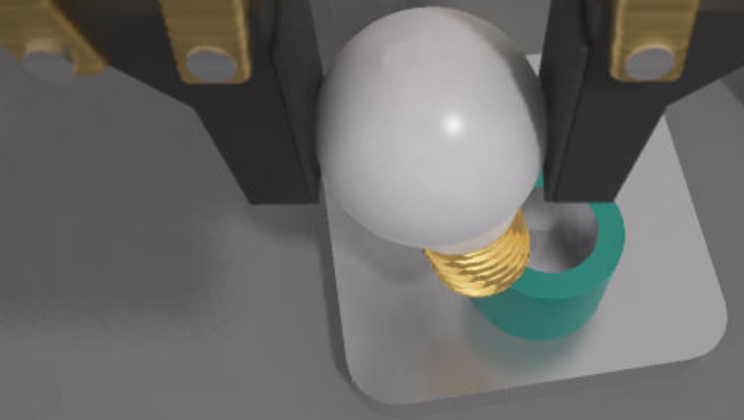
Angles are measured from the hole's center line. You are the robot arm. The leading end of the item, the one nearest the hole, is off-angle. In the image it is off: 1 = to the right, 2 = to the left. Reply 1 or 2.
1
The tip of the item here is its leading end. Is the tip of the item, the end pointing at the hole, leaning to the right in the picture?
Yes
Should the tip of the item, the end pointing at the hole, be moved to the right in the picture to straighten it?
No
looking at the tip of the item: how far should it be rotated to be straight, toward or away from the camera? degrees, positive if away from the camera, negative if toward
-3°
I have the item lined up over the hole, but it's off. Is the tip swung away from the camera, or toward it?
Away from the camera.
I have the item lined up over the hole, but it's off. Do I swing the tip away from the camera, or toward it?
Toward the camera.
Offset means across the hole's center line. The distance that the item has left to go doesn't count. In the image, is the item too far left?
Yes
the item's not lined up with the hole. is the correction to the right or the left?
to the right
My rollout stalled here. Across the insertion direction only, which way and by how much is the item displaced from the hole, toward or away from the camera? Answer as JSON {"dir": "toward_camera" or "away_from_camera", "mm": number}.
{"dir": "toward_camera", "mm": 13.0}
